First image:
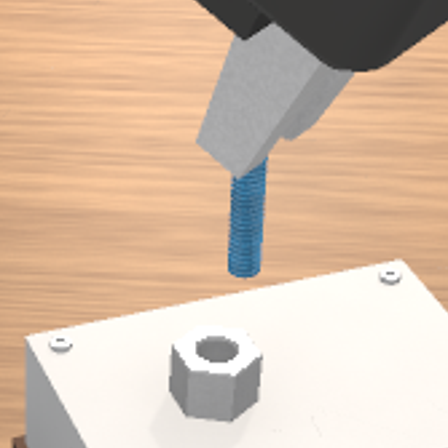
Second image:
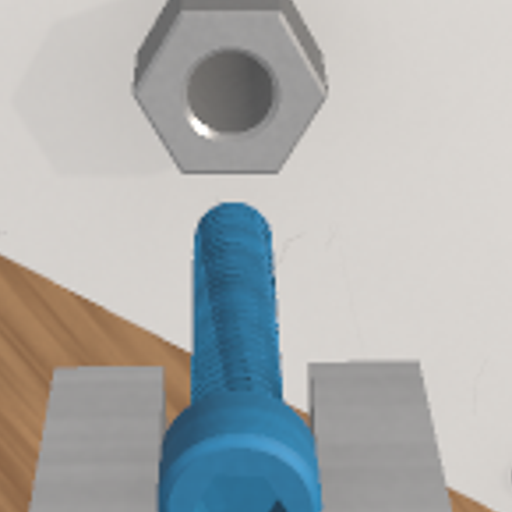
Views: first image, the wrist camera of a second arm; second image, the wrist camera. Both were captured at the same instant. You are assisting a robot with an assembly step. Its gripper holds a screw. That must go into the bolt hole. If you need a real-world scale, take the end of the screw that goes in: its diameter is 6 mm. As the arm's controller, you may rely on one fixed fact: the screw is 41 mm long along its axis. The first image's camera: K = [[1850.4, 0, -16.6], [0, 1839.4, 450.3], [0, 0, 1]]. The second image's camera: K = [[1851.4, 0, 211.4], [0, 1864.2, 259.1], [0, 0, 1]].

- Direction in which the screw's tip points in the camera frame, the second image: [0.00, -0.38, 0.92]
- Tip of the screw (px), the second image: x=232, y=236
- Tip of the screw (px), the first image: x=243, y=269

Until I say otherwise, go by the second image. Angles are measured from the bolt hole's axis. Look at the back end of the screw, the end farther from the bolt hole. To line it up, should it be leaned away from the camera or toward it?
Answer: Away
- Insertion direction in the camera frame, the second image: [0.00, -0.42, 0.91]
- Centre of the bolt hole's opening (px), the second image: x=230, y=95
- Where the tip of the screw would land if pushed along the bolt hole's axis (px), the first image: x=235, y=358
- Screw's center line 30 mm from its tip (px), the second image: x=237, y=420
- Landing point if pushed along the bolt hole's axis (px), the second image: x=230, y=142
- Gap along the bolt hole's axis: 19.8 mm
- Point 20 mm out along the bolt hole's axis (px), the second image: x=232, y=185
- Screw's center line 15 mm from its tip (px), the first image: x=247, y=196
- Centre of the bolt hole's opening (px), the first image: x=217, y=349

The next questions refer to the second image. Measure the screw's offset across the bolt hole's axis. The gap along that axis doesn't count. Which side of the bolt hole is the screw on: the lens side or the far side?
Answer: the far side
